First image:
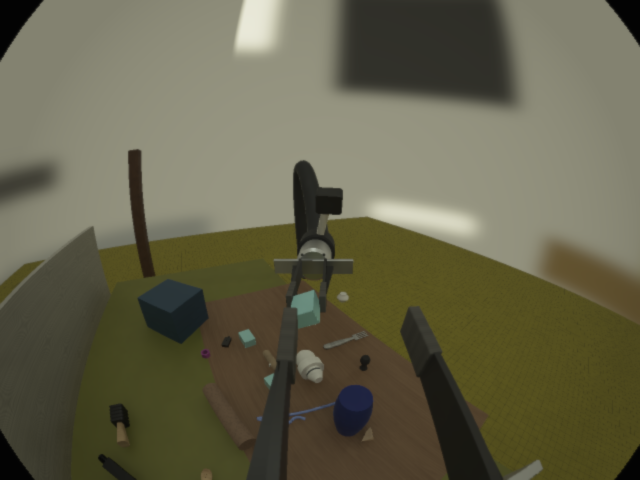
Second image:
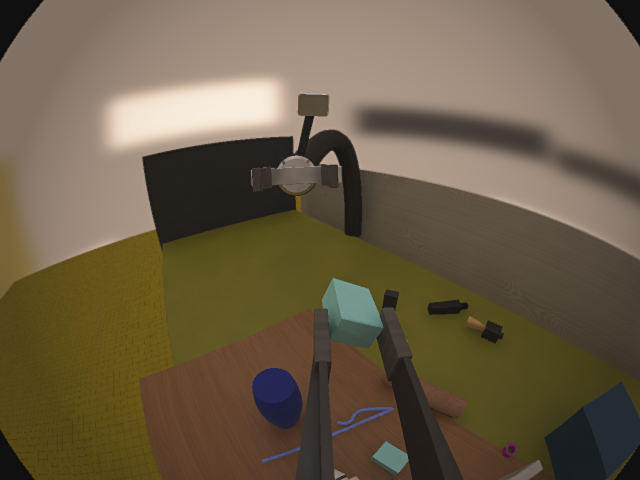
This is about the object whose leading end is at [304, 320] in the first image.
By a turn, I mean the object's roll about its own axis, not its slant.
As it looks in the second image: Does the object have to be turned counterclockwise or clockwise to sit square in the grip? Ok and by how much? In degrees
20° counterclockwise
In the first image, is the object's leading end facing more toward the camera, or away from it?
toward
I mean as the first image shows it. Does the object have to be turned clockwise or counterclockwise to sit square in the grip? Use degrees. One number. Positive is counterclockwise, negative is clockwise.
-20
